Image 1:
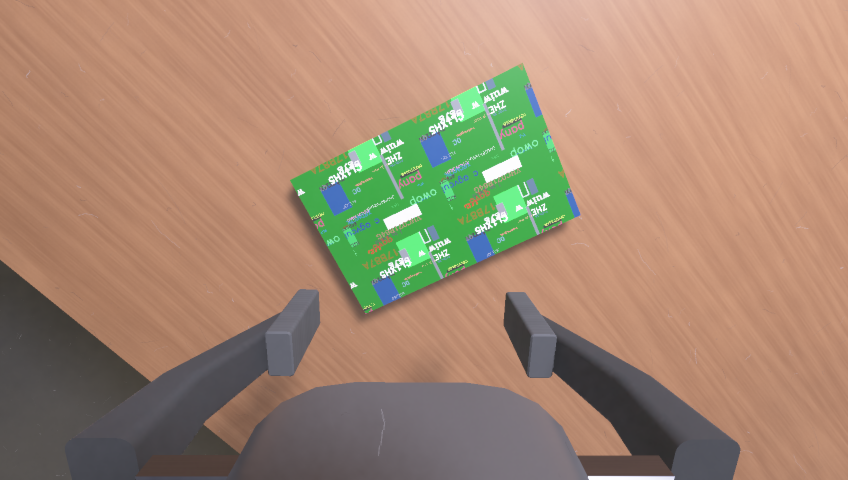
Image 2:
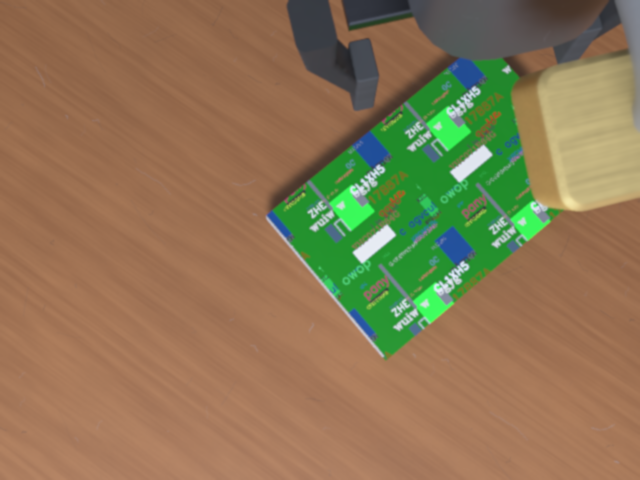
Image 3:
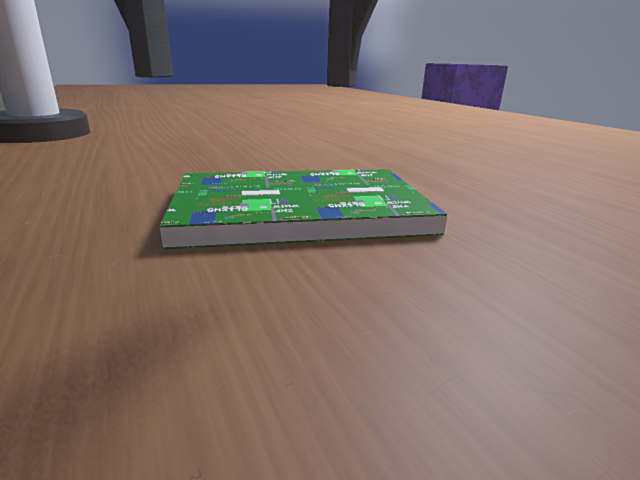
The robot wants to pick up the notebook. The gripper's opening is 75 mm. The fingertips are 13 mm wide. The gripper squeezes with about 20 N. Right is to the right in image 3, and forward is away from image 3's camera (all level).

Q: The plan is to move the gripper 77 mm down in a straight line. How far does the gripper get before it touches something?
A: About 56 mm
